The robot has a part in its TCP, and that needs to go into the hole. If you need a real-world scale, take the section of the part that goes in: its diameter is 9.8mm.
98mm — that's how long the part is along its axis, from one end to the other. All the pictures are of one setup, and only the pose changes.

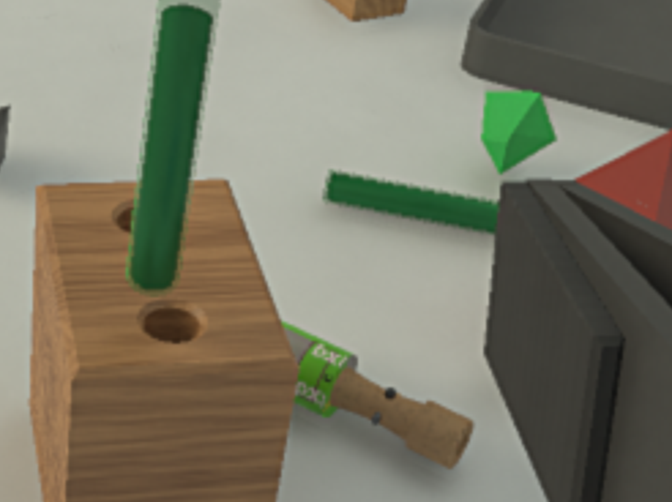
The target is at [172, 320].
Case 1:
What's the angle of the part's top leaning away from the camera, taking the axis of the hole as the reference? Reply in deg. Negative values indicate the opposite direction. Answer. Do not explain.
-1.6

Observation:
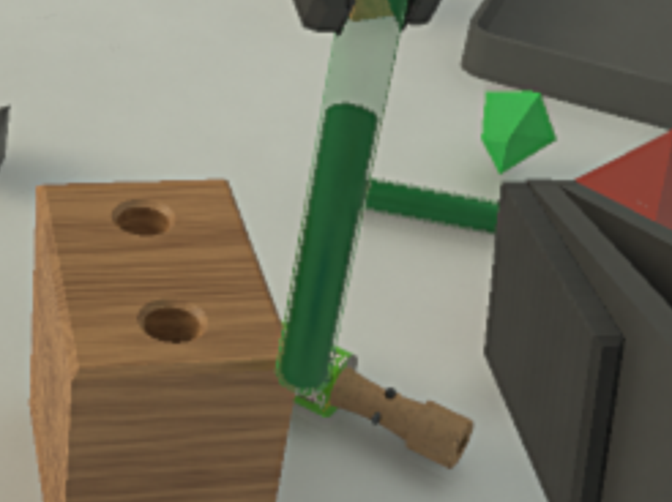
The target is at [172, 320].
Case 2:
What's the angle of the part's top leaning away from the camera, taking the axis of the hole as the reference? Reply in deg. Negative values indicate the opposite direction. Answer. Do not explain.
0.0

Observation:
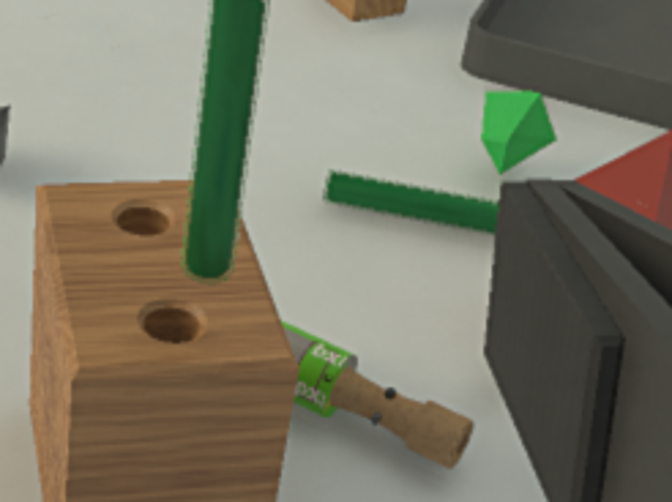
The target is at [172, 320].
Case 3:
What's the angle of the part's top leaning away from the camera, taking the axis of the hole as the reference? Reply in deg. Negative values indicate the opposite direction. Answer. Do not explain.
-0.7

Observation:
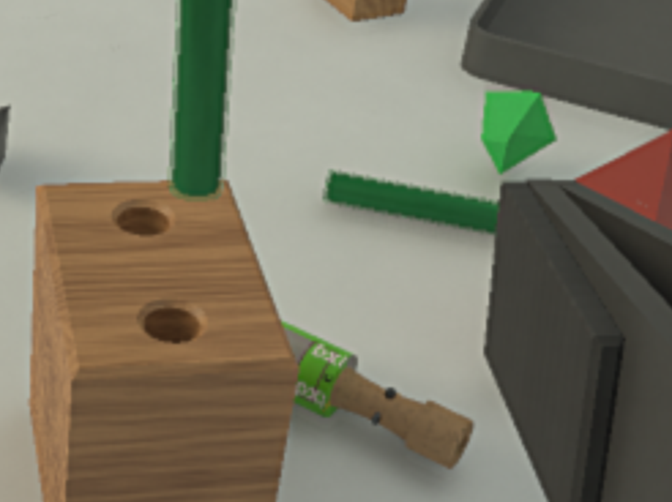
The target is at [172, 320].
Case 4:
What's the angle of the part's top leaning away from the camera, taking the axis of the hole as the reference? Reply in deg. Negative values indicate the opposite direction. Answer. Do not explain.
+7.5

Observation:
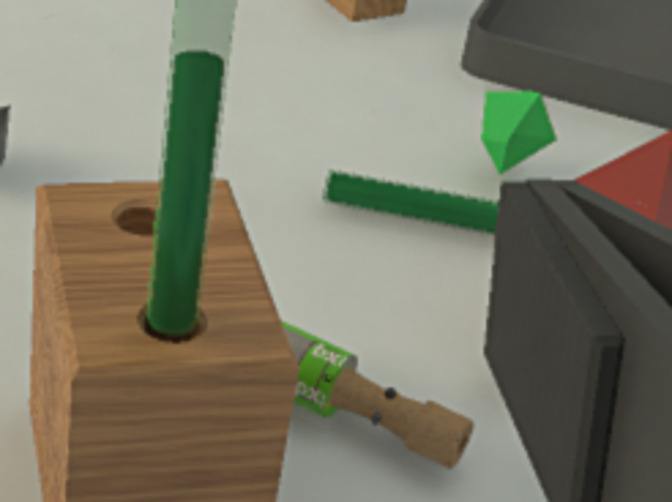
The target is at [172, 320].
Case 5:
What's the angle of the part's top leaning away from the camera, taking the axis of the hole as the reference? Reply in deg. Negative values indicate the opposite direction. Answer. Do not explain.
0.0

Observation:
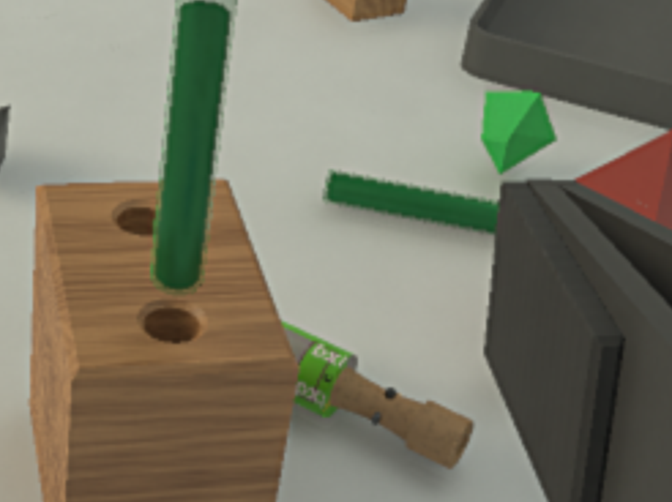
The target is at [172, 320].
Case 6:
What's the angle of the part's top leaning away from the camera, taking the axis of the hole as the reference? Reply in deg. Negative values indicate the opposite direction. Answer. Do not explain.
-0.3

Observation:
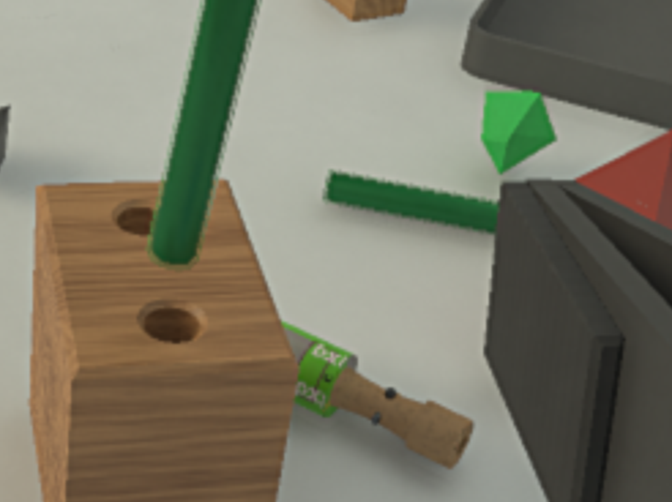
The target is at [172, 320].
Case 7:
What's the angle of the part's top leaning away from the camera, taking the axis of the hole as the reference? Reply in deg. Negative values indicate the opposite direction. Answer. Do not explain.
+3.6

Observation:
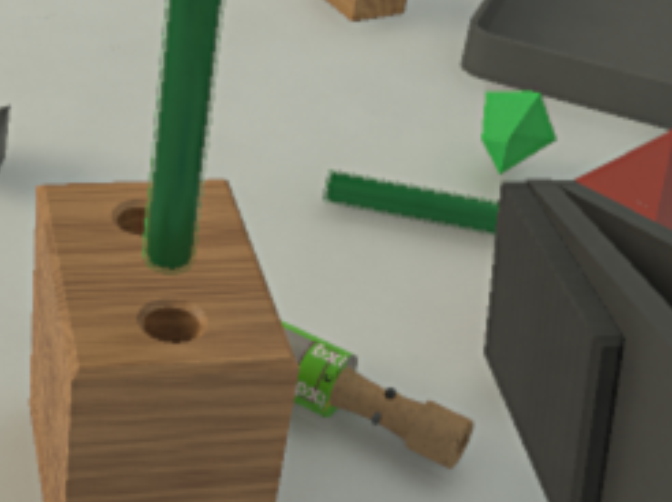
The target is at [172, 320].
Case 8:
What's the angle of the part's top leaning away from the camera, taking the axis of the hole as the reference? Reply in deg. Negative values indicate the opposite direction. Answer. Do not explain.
-0.6
